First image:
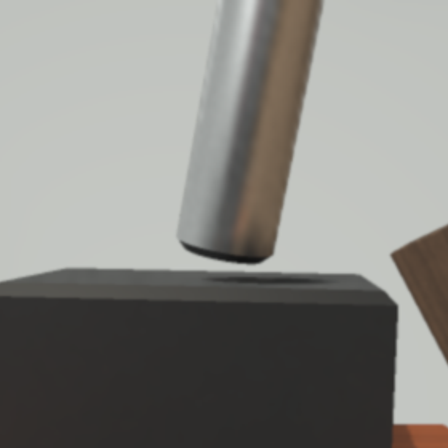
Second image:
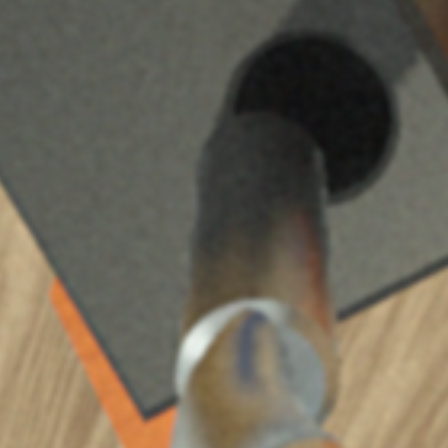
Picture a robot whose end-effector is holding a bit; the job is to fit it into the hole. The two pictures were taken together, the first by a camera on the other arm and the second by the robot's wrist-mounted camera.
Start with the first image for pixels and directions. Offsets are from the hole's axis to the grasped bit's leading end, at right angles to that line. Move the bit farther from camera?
Yes
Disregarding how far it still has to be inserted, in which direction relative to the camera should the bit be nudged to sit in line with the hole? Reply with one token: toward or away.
away
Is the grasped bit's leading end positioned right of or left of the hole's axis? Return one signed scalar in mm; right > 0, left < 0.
-4.1
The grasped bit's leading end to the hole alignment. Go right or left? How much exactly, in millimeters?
right, 4.1 mm
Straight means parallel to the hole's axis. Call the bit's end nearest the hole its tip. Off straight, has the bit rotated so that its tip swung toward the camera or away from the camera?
Away from the camera
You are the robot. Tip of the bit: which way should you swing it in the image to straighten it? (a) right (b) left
a
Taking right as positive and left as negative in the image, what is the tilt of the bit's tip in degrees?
-9°
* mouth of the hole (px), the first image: [271, 280]
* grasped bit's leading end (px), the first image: [222, 254]
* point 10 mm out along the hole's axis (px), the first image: [274, 159]
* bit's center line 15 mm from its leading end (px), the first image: [257, 70]
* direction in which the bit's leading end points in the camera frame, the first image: [-0.18, 0.94, 0.30]
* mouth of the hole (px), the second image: [310, 119]
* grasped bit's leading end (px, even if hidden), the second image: [259, 171]
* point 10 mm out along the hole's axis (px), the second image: [278, 156]
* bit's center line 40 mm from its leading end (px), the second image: [258, 391]
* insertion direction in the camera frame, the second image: [0.24, -0.36, 0.90]
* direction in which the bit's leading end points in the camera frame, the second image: [0.03, -0.39, 0.92]
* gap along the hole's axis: 2.1 mm
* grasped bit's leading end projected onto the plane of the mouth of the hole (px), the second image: [266, 163]
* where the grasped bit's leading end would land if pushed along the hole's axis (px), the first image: [222, 280]
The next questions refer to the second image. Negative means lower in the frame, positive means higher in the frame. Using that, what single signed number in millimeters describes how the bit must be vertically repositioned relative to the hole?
+3.1 mm
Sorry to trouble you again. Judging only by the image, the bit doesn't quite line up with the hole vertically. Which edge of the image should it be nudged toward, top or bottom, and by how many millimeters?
Top, 3.1 mm
